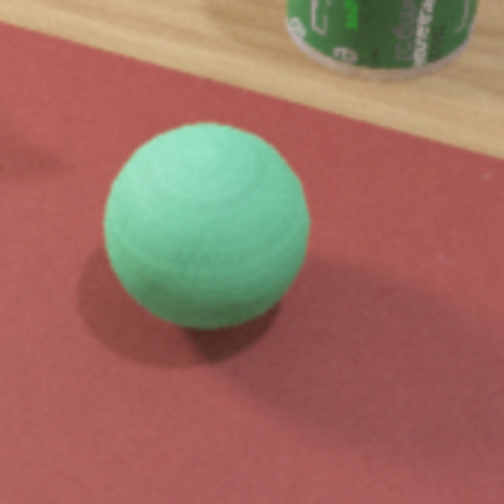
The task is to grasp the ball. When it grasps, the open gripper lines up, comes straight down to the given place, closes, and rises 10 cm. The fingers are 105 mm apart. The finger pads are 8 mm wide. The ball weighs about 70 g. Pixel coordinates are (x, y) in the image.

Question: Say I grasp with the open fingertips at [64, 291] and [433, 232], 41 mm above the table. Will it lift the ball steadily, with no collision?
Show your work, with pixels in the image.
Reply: Way in: clear.
The fingers overlap it by 10 mm from their tips.
They only catch its edge, so the first finger pushes it aside.
Answer: No
